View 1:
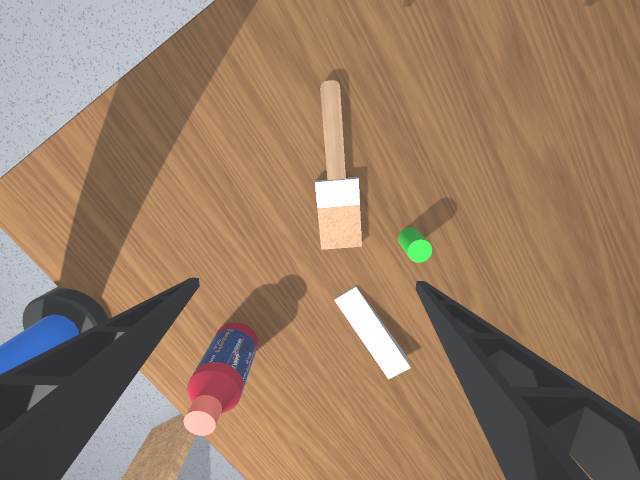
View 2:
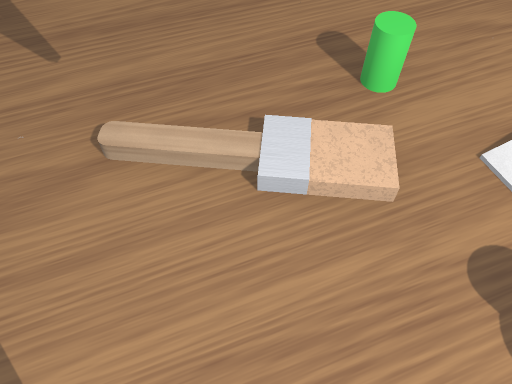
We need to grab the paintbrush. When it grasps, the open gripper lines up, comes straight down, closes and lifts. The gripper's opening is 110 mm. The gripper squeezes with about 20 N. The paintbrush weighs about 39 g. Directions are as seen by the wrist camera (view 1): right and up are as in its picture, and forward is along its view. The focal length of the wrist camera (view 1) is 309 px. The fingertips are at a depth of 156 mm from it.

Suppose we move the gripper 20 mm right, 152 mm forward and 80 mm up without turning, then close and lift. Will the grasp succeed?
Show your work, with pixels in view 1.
Open fingertips: (278, 181) and (388, 182)
Their height above the table: 7 mm
Way in: clear.
The fingers overlap it by 6 mm from their tips.
Width at the pads: 42 mm
Once gripped, the pads press on it head-on.
Weight: about 39 g
Center of mass: (336, 184), 4 mm horizontally from the middle of where it's gripped
The pads can hold that.
Answer: Yes

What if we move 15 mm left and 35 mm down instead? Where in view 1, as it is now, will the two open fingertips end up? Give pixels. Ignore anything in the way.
(170, 350) and (386, 354)

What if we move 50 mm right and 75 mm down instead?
(297, 428) and (515, 434)

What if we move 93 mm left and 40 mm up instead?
(16, 203) and (230, 205)

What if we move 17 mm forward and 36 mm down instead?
(211, 342) and (406, 345)
